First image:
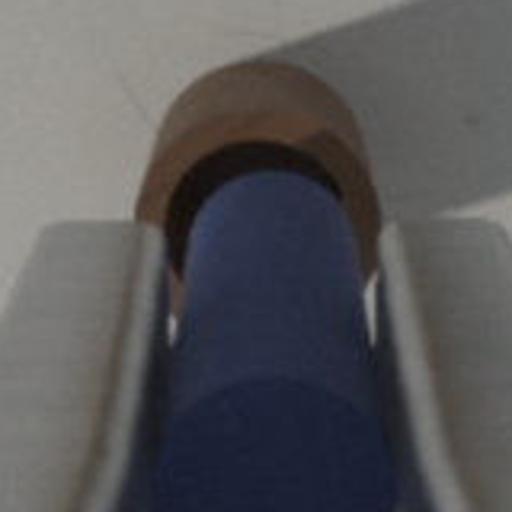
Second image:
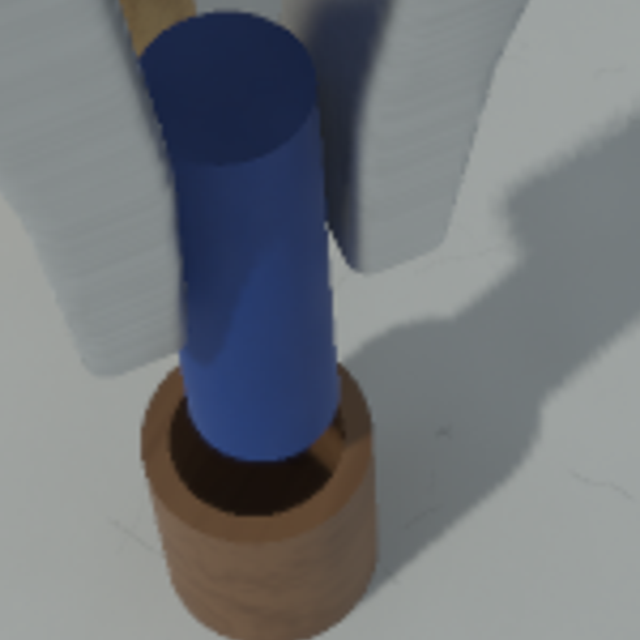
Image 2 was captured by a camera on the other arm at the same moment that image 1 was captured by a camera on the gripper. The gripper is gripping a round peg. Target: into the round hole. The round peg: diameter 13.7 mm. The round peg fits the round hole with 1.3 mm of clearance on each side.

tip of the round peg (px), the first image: (272, 251)
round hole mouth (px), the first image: (257, 231)
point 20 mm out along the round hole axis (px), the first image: (256, 302)
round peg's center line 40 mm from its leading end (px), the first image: (273, 438)
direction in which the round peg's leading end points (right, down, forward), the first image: [0.02, -0.20, 0.98]
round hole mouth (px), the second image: (256, 436)
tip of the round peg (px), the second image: (263, 392)
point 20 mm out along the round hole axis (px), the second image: (242, 331)
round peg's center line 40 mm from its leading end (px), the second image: (231, 148)
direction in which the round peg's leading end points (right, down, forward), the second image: [0.03, 0.52, 0.86]
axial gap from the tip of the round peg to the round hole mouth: 7 mm
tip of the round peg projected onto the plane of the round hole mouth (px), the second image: (267, 429)
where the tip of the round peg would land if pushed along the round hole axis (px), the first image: (272, 228)

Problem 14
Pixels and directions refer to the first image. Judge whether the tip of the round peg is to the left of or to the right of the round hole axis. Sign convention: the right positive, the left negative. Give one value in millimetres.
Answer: +1

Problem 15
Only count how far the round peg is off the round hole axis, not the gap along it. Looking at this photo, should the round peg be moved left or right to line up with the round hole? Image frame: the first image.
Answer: It should be moved left.

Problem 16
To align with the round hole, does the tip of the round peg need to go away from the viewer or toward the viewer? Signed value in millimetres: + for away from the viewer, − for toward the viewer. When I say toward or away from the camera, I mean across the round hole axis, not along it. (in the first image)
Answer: 0

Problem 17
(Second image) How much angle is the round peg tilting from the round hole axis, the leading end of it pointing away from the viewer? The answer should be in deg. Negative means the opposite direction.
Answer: 0
